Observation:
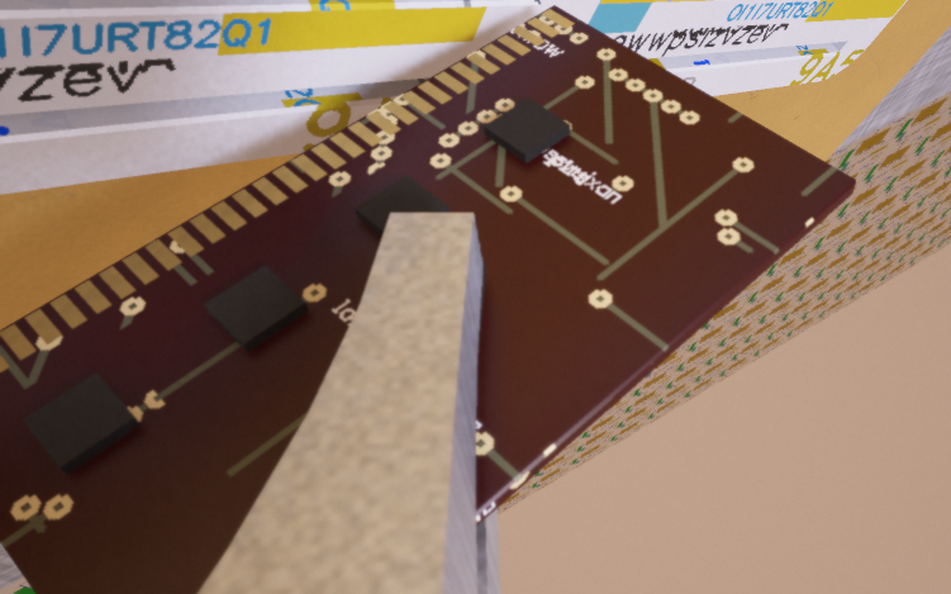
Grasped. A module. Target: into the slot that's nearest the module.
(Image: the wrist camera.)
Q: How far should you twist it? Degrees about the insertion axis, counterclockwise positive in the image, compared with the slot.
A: -20.5
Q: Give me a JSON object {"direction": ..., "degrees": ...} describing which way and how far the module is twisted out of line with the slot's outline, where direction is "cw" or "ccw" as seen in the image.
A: {"direction": "ccw", "degrees": 20.5}
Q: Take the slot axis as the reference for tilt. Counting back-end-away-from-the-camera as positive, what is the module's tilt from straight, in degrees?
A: -14.2 degrees
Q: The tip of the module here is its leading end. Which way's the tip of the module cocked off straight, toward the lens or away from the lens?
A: Away
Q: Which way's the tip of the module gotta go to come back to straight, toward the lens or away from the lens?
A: Toward
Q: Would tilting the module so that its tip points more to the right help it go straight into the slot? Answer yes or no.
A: yes
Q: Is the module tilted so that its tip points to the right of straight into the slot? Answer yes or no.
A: no
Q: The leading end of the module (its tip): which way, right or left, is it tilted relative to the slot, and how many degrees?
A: Left, 13.7°
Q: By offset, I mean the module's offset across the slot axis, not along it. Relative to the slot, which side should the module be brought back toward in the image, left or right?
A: Left
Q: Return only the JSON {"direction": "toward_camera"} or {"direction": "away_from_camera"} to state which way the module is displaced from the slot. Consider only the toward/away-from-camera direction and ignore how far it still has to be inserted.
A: {"direction": "toward_camera"}
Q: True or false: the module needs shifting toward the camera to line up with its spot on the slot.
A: False
